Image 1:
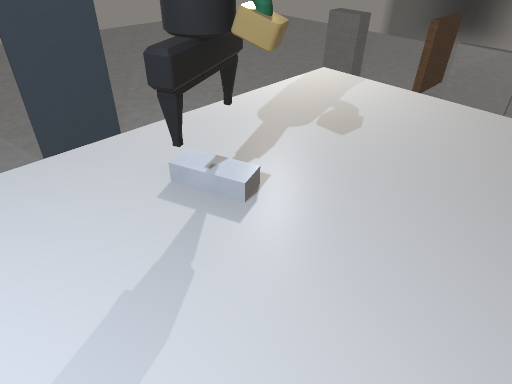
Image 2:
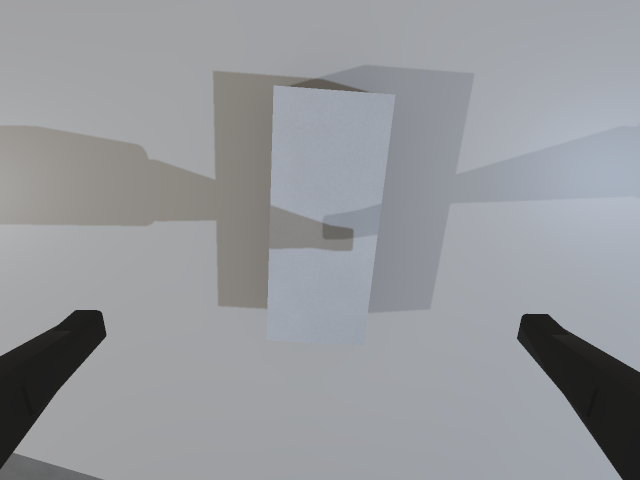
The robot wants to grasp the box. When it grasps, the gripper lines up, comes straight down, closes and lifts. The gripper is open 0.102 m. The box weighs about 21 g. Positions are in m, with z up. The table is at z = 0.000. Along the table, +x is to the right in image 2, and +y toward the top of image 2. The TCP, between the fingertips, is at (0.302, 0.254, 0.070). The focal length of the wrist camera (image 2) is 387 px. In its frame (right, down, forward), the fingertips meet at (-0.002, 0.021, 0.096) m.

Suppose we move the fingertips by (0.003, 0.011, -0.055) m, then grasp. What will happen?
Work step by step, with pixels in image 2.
Open fingertips: (184, 216) and (459, 219)
Their height above the table: 0.015 m
Way in: clear.
The fingers overlap it by 0.009 m from their tips.
Width at the pads: 0.038 m
Once gripped, the pads press on it head-on.
Weight: about 21 g
Center of mass: (323, 220), 0.002 m horizontally from the middle of where it's gripped
The pads can hold that.
Answer: It's held firmly, and lifts cleanly.

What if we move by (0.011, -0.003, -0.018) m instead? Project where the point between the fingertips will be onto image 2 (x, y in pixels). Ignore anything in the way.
(350, 299)
